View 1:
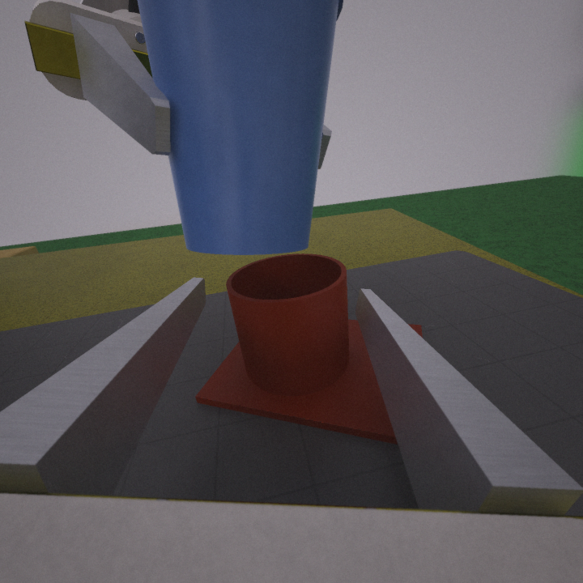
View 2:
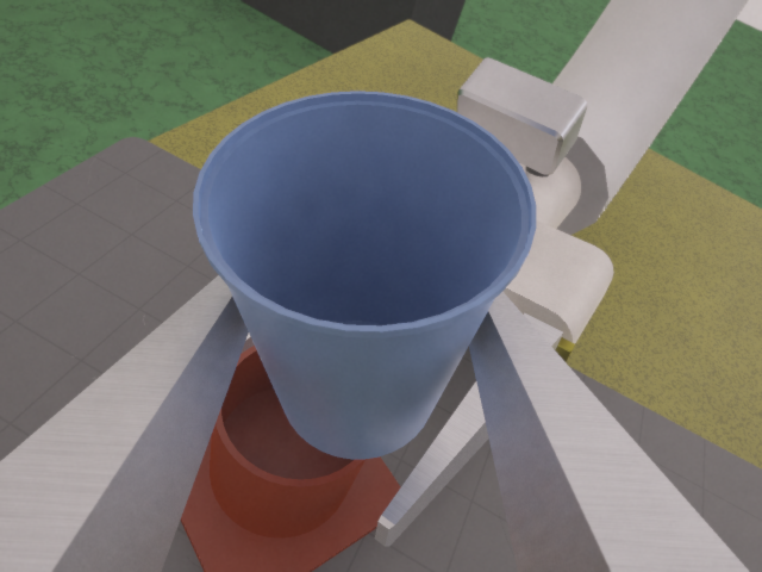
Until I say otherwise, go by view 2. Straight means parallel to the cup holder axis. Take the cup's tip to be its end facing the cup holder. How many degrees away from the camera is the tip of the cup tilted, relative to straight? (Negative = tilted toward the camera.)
7°
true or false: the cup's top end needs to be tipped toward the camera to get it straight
false
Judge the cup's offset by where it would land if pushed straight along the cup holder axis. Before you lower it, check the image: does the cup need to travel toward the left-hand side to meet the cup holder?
Yes
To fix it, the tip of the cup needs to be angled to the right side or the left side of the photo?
It needs to be angled to the left side.
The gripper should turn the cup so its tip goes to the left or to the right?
So the tip goes to the left.
